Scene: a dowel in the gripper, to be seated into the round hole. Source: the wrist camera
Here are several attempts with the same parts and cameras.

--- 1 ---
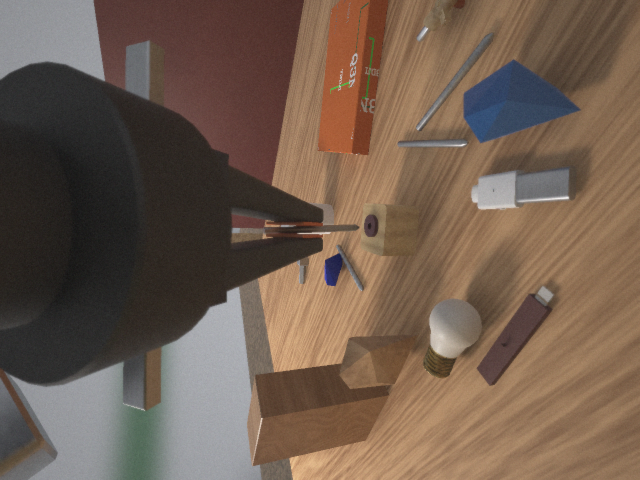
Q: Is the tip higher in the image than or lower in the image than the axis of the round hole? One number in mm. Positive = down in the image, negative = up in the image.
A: 1
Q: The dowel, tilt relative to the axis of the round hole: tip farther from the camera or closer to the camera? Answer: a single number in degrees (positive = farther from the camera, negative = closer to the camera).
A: -5
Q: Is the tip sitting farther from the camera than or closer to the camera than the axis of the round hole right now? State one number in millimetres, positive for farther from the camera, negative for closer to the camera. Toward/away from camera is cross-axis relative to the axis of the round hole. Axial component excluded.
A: 4
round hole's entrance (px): (369, 225)
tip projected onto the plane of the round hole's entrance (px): (366, 227)

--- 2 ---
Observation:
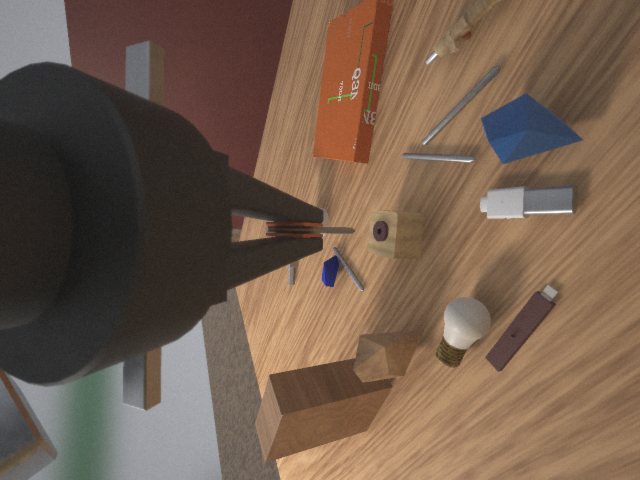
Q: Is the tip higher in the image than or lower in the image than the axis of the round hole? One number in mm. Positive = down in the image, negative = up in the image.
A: 0
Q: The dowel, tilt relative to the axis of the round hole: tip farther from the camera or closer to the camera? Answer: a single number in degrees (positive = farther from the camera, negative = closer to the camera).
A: 0
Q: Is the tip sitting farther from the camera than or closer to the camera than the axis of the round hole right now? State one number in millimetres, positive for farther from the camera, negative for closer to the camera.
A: 0
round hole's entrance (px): (379, 231)
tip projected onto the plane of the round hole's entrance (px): (379, 231)
